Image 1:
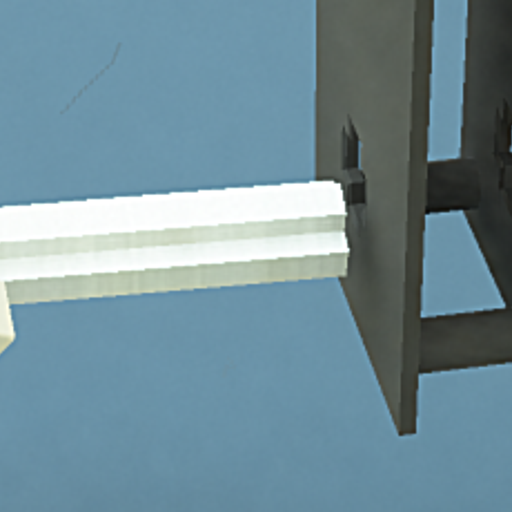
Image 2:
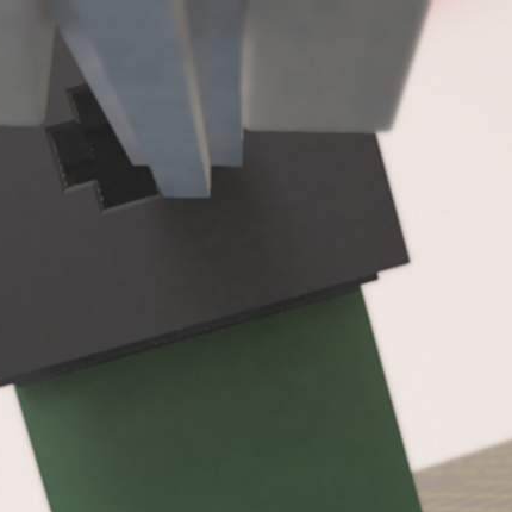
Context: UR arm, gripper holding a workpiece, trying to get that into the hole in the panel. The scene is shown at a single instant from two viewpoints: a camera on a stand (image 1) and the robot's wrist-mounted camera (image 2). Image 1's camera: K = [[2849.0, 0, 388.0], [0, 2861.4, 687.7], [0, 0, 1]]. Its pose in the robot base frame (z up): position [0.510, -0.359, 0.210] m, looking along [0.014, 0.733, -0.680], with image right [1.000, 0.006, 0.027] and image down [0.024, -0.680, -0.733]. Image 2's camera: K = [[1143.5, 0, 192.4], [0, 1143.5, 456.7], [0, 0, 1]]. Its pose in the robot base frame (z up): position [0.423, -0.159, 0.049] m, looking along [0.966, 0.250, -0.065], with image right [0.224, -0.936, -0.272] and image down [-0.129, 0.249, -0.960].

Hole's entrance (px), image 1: (353, 175)
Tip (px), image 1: (339, 228)
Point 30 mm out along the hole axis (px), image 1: (24, 211)
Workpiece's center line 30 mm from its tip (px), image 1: (4, 256)
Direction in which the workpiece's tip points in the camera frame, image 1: [0.98, -0.11, 0.15]
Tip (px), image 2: (187, 142)
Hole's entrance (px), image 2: (115, 143)
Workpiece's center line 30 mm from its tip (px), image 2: (158, 21)
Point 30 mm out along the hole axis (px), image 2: (77, 18)
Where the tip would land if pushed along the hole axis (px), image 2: (187, 148)
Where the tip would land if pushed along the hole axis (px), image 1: (366, 225)
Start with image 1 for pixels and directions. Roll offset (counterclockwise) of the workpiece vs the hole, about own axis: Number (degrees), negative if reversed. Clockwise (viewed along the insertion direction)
-17
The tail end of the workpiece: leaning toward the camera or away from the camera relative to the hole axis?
Away
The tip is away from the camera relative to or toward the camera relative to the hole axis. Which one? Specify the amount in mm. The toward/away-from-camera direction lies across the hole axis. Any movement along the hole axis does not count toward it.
Toward, 3.3 mm
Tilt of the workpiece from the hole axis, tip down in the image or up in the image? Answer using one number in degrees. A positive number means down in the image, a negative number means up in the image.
+2
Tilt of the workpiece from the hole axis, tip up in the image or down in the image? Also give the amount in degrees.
Down, 2 deg
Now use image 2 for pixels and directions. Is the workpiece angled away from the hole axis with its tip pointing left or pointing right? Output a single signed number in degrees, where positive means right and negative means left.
+3
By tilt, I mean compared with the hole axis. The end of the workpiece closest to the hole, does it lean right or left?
It leans right.
